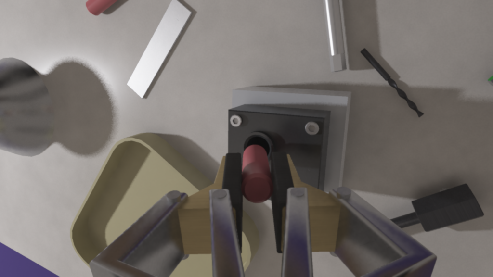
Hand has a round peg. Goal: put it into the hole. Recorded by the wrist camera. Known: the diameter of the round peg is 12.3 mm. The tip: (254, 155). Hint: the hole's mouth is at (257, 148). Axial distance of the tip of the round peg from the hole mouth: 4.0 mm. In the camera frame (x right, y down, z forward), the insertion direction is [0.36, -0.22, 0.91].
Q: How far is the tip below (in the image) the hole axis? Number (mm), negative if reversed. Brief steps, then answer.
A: Tip at (254, 155), hole at (257, 148)
Gap along the axis ≈ 4.0 mm
Pushed straight in, it lands at (257, 153)
Its miss has a component of 4.8 px down in the image
Scale that way ≈ 1.81 px/mm
Offset = 4.8 / 1.81 = 2.7 mm
So: 2.7

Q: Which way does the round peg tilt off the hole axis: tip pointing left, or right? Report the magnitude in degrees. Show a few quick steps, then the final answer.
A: Tip at (254, 155)
30 mm back along its center line: (256, 174)
If it were straight, that would be at (231, 173)
The difference has a component of 23.0 px right
At about 2.17 px/mm, that's 23.0 / 2.17 = 10.6 mm
Its back end leans asin(10.6 / 30) = 21° that way, so its tip points left
So: 21 deg left

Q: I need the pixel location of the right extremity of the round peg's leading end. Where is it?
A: (264, 155)

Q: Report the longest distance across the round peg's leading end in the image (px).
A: 18

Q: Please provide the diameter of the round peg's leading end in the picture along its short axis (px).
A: 18

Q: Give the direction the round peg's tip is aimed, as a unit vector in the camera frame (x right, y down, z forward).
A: [0.01, -0.22, 0.98]
